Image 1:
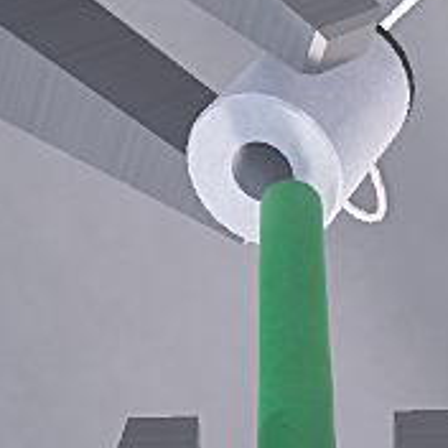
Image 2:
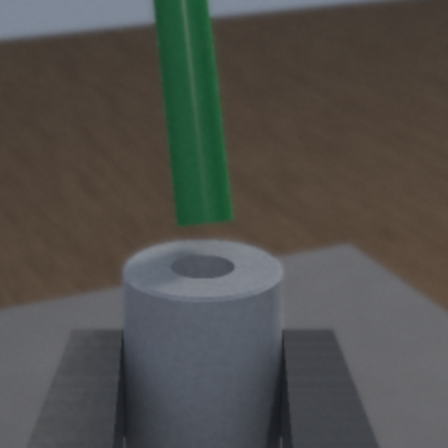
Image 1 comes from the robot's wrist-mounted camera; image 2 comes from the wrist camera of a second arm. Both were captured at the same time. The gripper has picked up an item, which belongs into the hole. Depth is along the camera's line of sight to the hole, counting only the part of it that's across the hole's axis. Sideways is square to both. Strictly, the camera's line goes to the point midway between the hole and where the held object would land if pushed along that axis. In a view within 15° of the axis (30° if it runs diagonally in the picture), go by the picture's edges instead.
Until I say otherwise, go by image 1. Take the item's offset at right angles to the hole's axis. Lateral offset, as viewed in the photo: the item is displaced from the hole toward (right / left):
Right

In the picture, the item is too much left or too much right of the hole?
Too much right

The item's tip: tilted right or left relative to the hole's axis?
Left

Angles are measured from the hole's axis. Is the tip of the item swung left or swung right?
It's swung left.
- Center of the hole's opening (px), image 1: (262, 172)
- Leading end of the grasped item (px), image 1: (291, 207)
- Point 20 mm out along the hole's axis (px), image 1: (182, 265)
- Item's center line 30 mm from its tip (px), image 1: (295, 378)
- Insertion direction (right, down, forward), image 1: [0.36, -0.32, 0.88]
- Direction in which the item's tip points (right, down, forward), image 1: [-0.02, -0.35, 0.94]
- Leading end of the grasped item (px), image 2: (204, 223)
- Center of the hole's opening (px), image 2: (202, 266)
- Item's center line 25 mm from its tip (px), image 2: (180, 6)
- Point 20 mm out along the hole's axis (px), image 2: (202, 87)
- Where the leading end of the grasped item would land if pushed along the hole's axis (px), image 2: (204, 250)
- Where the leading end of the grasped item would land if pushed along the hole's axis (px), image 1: (302, 193)
